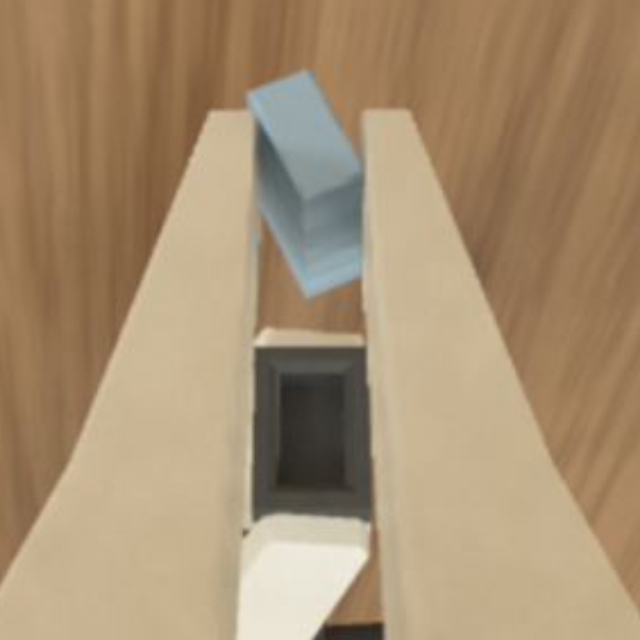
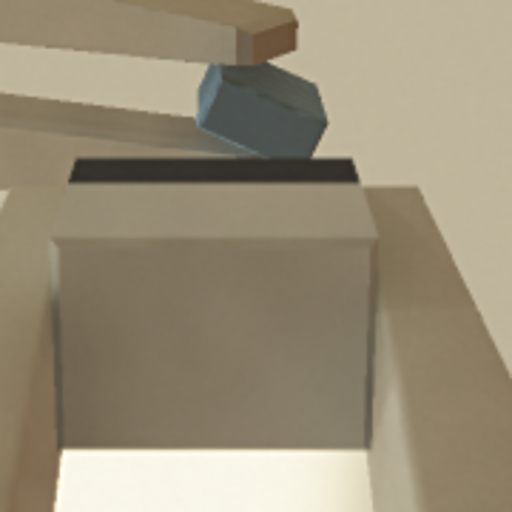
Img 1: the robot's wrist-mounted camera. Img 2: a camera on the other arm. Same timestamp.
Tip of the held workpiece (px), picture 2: (262, 126)

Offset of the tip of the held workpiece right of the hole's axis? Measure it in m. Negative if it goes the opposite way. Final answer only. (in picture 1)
-0.0003

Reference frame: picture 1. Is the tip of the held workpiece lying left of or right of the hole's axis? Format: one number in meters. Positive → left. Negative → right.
0.0003

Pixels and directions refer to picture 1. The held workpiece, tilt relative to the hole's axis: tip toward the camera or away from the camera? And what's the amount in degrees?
0 degrees

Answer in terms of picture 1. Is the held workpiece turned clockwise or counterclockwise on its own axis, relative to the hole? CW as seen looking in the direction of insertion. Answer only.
Counterclockwise
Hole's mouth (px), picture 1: (311, 424)
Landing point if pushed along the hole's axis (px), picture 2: (278, 254)

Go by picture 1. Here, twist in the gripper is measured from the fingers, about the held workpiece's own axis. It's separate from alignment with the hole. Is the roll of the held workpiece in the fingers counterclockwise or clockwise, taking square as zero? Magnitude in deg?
25 degrees counterclockwise

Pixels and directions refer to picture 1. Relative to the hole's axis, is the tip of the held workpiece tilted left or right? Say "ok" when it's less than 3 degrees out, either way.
ok
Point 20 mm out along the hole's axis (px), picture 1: (311, 375)
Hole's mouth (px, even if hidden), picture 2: (214, 251)
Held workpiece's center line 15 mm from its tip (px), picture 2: (259, 100)

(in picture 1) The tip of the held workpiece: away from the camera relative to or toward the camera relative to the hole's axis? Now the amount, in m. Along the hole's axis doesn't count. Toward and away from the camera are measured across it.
0.0057 m away
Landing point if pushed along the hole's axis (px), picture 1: (309, 386)
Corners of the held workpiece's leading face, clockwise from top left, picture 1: (261, 202), (309, 183), (357, 274), (307, 295)
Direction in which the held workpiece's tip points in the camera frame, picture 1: [0.02, 0.54, 0.84]
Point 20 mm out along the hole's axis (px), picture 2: (214, 190)
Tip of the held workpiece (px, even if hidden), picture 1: (308, 237)
